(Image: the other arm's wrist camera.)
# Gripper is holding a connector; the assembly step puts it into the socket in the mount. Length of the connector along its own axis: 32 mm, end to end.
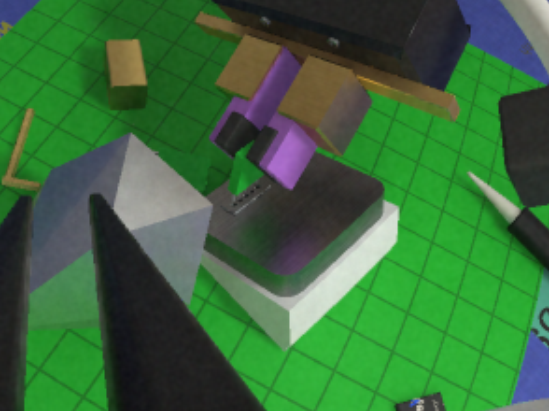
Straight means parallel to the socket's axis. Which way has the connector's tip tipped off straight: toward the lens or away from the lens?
Away from the lens, by 17.1°.

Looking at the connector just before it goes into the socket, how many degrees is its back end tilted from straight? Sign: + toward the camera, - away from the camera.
+17.1°

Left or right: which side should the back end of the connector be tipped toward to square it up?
Left
